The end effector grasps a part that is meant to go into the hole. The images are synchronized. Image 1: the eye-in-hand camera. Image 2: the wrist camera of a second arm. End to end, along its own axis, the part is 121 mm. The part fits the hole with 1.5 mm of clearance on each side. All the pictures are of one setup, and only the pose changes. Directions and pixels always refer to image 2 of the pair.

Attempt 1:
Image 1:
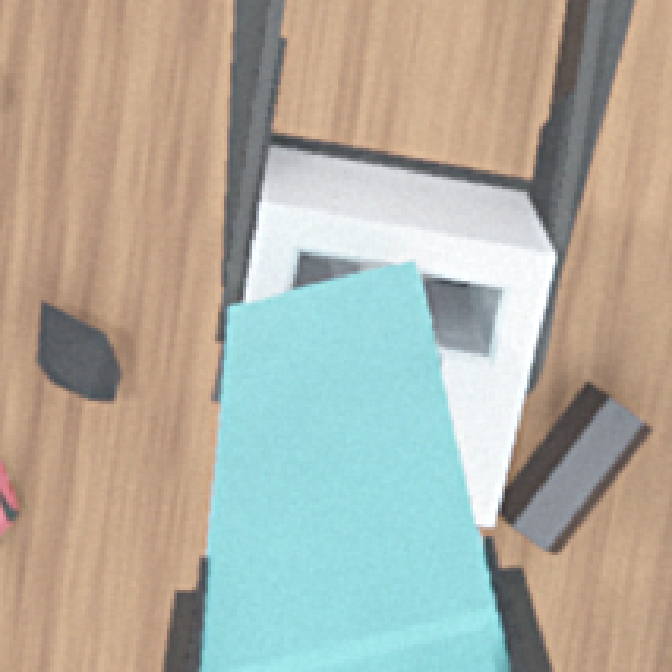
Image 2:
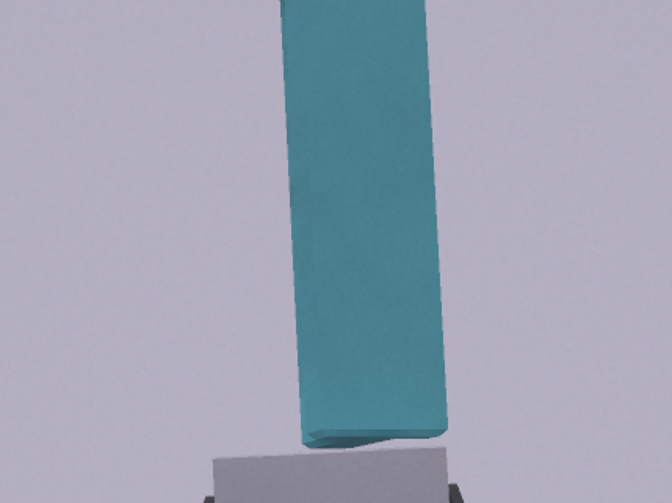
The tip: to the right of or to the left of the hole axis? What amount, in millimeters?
5.3 mm right
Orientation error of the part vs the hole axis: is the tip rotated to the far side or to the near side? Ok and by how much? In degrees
0°
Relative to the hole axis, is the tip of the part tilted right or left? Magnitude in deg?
0°
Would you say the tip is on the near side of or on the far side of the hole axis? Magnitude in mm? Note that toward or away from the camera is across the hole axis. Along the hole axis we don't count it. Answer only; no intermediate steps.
0.1 mm to the near side
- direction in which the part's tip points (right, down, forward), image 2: [0.05, 1.00, -0.03]

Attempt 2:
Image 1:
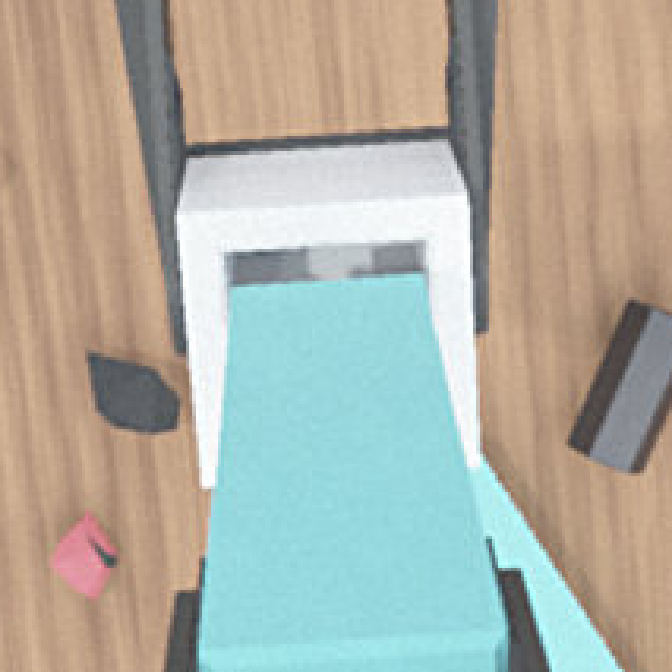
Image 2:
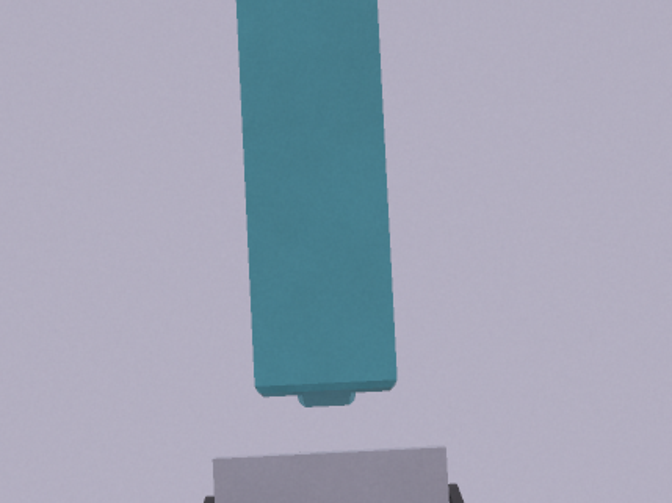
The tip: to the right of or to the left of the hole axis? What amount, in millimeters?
0.0 mm
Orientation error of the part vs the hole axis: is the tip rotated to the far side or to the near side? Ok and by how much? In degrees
0°
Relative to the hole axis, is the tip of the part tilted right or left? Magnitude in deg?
0°
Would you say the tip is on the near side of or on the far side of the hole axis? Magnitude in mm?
0.0 mm
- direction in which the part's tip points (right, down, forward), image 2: [0.05, 1.00, -0.03]
